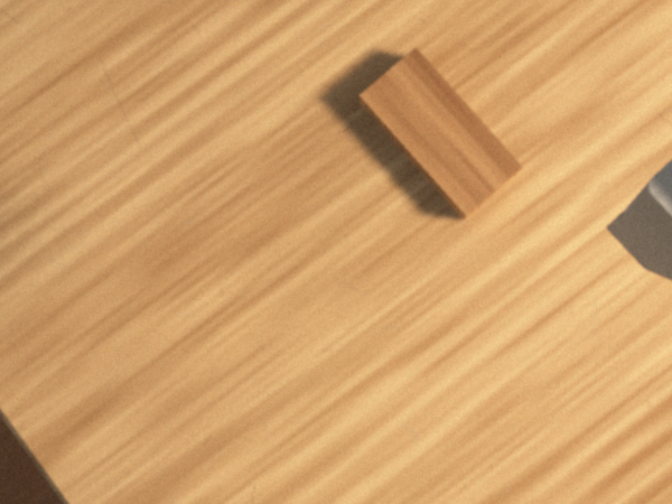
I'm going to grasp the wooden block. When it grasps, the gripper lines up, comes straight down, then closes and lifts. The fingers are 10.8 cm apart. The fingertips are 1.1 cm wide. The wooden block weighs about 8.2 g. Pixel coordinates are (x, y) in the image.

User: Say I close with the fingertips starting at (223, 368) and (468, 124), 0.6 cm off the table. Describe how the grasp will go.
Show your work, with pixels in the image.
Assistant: Way in: a finger hits the wooden block at (480, 130).
Answer: A finger hits the wooden block on the way in.
